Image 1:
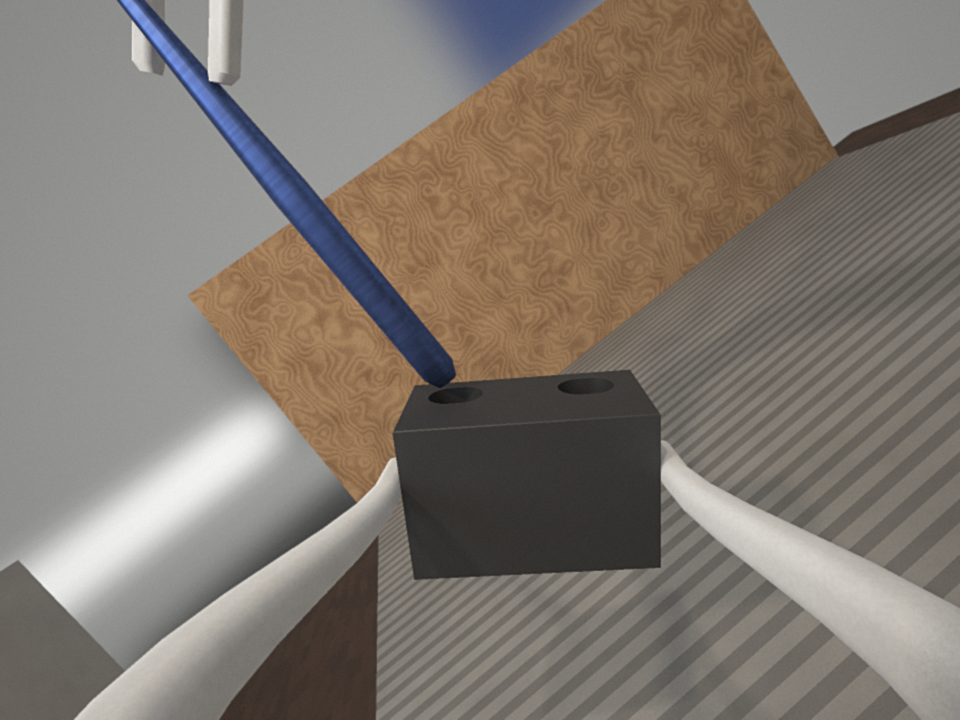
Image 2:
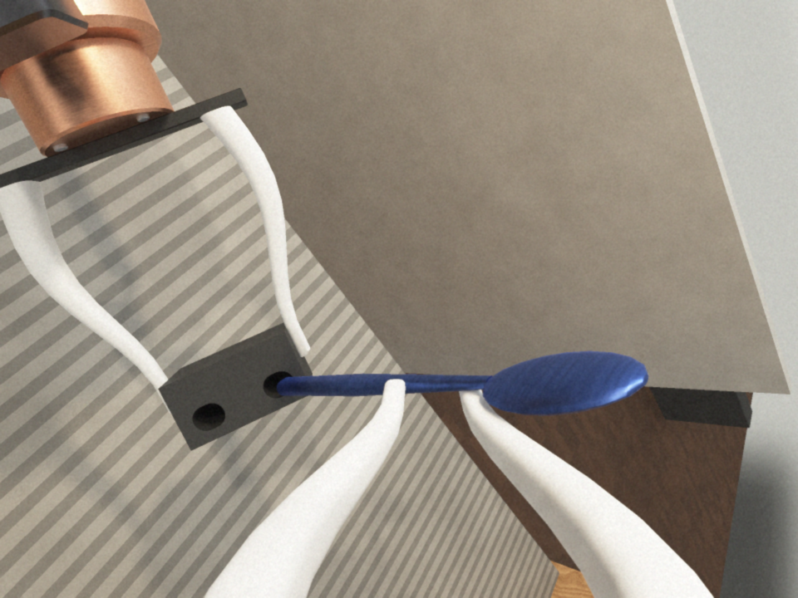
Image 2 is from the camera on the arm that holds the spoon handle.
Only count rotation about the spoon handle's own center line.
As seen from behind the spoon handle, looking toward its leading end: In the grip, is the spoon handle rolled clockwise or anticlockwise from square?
anticlockwise
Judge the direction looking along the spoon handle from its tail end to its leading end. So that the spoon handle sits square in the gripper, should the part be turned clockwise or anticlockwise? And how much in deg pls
clockwise, 27.5 degrees
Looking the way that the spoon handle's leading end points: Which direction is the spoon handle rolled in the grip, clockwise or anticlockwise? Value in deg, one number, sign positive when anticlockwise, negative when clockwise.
27.5
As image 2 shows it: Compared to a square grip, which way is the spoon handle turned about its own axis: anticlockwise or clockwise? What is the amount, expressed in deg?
anticlockwise, 27.5 degrees
